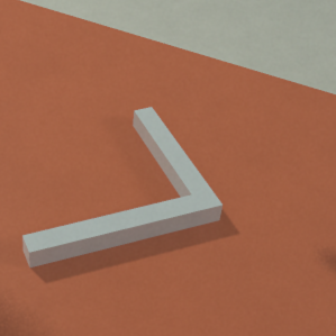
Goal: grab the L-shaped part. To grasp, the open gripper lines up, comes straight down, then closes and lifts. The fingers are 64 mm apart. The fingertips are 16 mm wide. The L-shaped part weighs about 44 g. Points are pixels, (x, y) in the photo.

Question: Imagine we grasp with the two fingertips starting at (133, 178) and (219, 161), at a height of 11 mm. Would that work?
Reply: Yes.
